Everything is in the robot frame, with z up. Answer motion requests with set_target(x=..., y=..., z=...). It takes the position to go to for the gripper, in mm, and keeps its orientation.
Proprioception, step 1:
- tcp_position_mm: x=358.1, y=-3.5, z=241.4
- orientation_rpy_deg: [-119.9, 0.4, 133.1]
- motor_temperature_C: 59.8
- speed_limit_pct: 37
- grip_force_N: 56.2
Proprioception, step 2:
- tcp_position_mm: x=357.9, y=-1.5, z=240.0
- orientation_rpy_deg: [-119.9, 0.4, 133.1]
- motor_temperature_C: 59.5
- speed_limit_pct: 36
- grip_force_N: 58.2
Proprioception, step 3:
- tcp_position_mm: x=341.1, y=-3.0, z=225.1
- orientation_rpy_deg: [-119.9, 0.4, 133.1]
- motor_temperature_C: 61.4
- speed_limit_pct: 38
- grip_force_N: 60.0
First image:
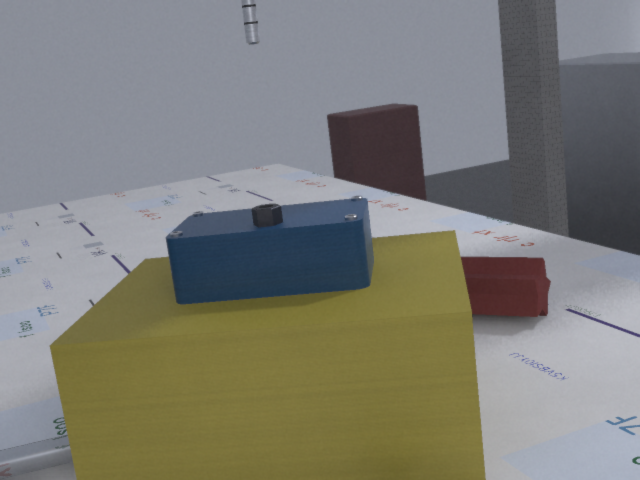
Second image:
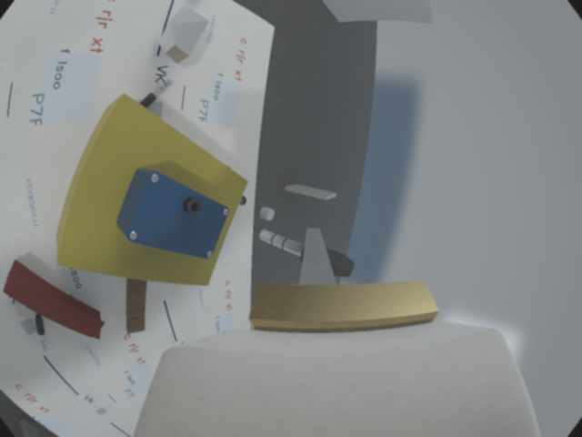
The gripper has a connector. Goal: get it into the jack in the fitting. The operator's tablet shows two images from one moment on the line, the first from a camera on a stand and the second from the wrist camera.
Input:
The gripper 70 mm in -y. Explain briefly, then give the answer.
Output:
Now at x=341.1, y=-3.0, z=225.1
Move by x=0.0, y=-70.0, z=0.0
x: 341.1 + 0.0 = 341.1
y: -3.0 - 70.0 = -73.0
z: 225.1 + 0.0 = 225.1
So: set_target(x=341.1, y=-73.0, z=225.1)
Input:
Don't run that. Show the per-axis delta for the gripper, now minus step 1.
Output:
x=-17.0, y=0.5, z=-16.3
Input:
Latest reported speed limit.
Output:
38%
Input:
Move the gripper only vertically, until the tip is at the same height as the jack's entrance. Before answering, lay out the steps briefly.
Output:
Now at x=341.1, y=-3.0, z=225.1
Move by x=0.0, y=0.0, z=-75.7
x: 341.1 + 0.0 = 341.1
y: -3.0 + 0.0 = -3.0
z: 225.1 - 75.7 = 149.4
So: set_target(x=341.1, y=-3.0, z=149.4)
